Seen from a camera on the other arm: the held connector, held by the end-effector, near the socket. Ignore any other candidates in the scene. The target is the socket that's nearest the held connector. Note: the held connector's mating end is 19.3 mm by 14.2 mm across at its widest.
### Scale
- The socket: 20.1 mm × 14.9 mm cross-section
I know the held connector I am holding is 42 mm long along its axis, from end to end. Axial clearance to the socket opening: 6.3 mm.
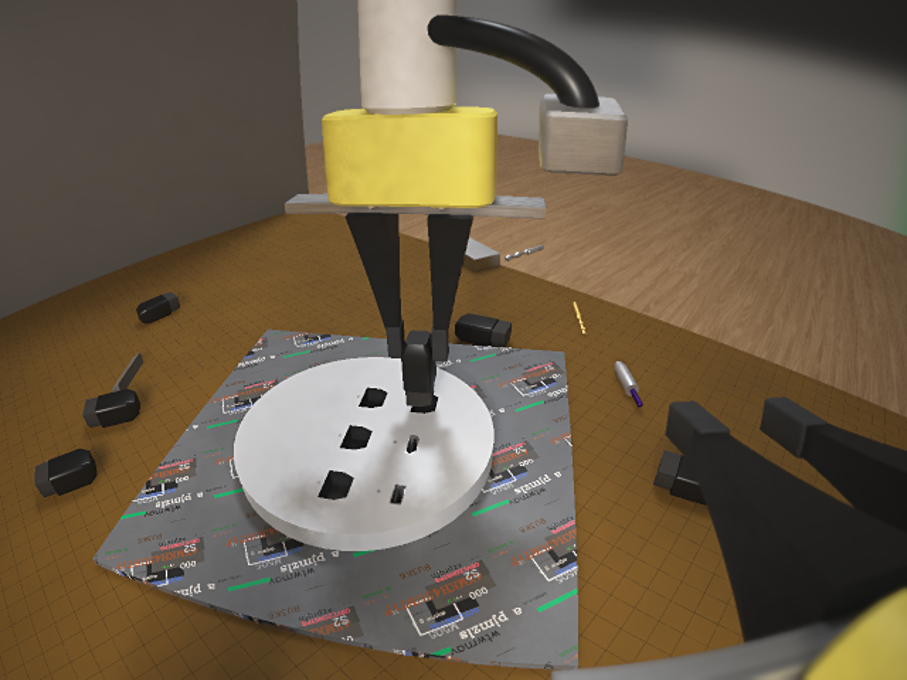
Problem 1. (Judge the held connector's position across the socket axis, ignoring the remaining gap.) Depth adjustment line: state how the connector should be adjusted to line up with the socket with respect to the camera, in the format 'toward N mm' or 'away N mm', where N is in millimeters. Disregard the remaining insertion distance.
away 2 mm

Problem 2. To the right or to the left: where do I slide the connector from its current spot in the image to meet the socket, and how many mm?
To the right, 2 mm
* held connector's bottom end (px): [421, 397]
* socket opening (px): [425, 403]
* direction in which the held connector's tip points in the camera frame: [0.01, 0.87, 0.49]
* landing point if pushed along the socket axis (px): [421, 405]
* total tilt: 0°
